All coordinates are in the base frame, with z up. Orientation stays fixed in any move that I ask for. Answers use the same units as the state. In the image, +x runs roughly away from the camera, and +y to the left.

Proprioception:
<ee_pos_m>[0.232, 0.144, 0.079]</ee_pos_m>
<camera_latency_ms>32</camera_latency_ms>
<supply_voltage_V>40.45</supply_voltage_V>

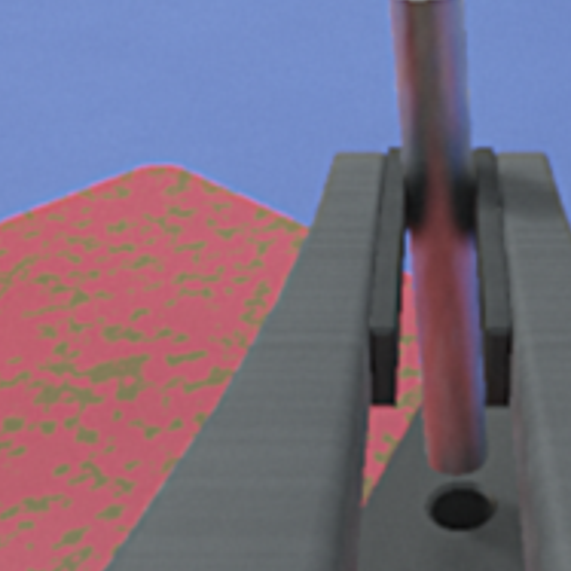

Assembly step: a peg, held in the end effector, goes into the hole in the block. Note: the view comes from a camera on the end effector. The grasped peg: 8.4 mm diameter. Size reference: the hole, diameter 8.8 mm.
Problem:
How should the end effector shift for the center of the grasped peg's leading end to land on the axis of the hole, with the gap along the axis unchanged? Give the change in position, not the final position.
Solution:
[0.000, 0.000, 0.000]
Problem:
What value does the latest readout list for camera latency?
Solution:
32 ms
